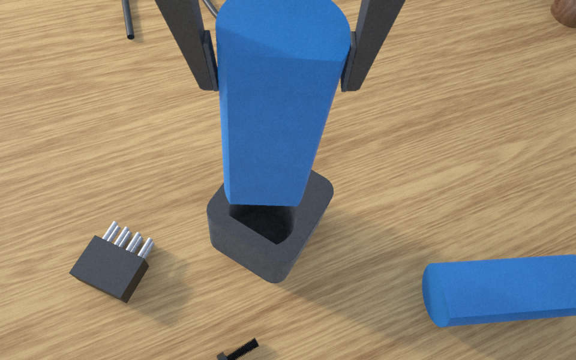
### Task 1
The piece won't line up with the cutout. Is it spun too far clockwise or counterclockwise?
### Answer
It's spun 31° too far counterclockwise.

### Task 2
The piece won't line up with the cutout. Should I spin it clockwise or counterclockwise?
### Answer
Spin it 31° clockwise.

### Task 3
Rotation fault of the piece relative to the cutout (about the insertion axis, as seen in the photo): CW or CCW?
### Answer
CCW

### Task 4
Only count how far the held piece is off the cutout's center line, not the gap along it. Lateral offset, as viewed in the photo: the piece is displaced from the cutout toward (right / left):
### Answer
Left

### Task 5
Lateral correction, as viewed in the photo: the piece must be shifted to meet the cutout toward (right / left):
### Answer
Right

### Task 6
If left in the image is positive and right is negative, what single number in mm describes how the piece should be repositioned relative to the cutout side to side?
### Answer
-1.7 mm

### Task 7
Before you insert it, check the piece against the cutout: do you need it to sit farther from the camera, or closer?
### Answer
Farther
